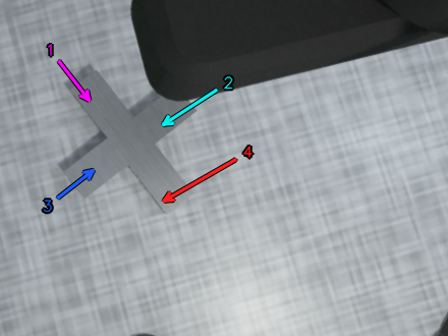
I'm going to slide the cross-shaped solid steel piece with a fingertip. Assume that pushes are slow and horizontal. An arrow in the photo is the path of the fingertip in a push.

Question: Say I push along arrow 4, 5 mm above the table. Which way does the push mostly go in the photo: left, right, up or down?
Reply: left

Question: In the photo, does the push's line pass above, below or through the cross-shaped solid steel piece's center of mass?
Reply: Below it

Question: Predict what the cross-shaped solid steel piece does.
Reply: It slides, and turns clockwise by about 20° (seen from above).
